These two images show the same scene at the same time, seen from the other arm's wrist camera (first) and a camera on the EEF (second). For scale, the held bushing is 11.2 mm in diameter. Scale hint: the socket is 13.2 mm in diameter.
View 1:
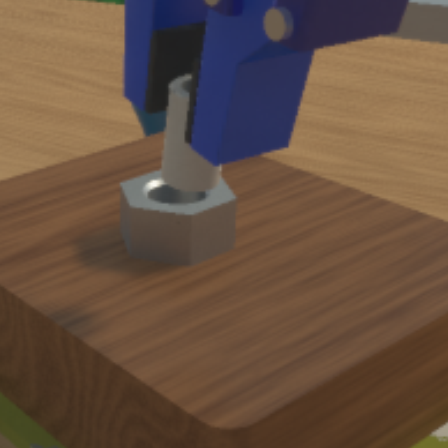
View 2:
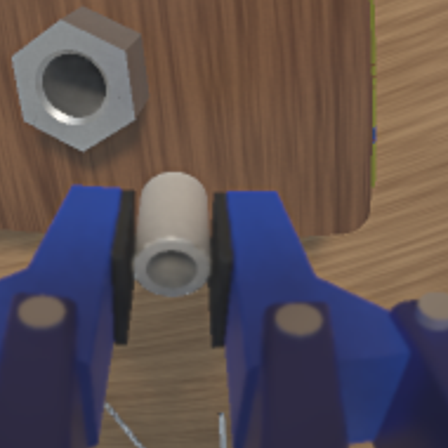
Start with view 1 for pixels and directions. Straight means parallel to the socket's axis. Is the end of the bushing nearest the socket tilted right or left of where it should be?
left
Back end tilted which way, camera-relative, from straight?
Toward the camera.
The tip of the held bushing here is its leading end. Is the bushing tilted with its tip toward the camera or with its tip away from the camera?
It's tilted 8° with its tip away from the camera.
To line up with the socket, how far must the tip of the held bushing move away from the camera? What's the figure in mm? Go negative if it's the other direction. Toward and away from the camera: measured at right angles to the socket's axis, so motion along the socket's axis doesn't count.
26
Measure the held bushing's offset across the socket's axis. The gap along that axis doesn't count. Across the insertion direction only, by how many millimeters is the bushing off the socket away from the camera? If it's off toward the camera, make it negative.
-26 mm
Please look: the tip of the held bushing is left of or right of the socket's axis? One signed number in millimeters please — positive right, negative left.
3
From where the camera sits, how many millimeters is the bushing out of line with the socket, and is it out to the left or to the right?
3 mm, to the right
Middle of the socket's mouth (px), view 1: (176, 190)
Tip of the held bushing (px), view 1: (190, 176)
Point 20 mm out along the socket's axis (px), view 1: (178, 104)
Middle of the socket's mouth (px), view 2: (71, 88)
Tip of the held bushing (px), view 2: (173, 200)
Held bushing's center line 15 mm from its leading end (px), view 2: (172, 253)
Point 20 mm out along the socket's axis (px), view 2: (28, 129)
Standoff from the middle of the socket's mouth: 14 mm
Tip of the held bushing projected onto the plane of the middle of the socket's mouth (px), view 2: (187, 162)
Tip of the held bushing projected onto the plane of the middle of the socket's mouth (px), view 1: (188, 242)
